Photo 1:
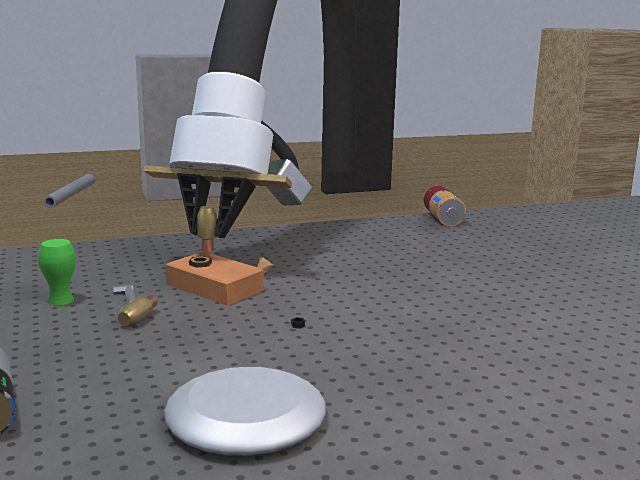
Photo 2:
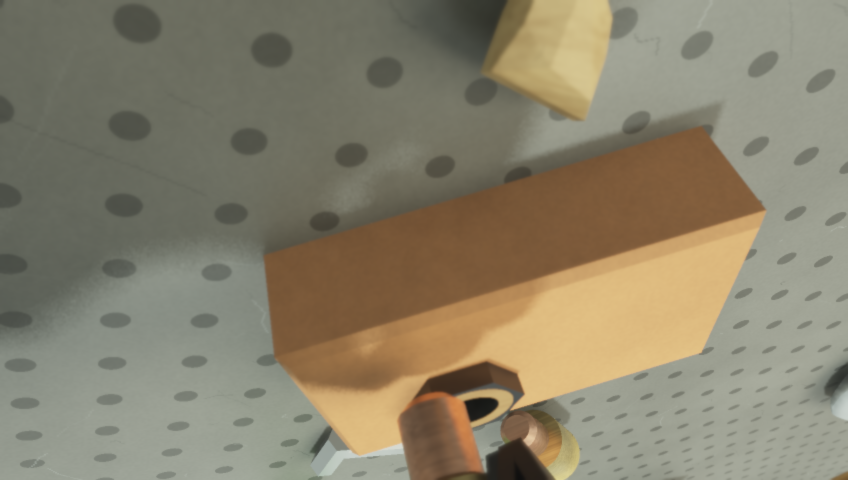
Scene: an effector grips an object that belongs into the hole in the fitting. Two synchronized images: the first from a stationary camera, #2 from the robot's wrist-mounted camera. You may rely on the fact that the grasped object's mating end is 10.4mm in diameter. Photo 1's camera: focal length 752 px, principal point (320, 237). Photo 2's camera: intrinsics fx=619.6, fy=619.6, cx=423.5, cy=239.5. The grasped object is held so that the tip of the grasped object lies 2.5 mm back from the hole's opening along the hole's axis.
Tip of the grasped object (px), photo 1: (207, 251)
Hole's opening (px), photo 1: (200, 259)
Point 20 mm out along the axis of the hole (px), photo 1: (199, 237)
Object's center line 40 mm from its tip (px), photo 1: (207, 207)
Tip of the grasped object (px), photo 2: (428, 404)
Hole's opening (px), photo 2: (468, 411)
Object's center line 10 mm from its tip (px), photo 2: (445, 469)
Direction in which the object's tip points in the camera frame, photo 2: [-0.24, -0.76, 0.61]
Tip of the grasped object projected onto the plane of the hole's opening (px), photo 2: (424, 389)
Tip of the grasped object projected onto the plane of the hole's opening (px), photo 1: (207, 254)

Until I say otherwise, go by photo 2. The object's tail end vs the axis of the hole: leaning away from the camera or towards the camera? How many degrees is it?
Towards, 1°

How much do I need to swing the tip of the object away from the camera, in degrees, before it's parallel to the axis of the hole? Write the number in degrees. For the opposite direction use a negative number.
-1

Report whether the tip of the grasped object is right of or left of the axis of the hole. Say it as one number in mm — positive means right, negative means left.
-5.9

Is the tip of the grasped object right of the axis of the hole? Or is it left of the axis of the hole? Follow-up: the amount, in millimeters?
Left, 5.9 mm

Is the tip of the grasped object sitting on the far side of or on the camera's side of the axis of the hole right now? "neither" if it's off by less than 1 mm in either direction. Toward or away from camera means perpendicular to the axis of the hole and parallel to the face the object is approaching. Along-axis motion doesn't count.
Camera's side

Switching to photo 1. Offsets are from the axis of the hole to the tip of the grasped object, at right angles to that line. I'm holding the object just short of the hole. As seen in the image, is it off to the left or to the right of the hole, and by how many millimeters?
To the right, 6.4 mm
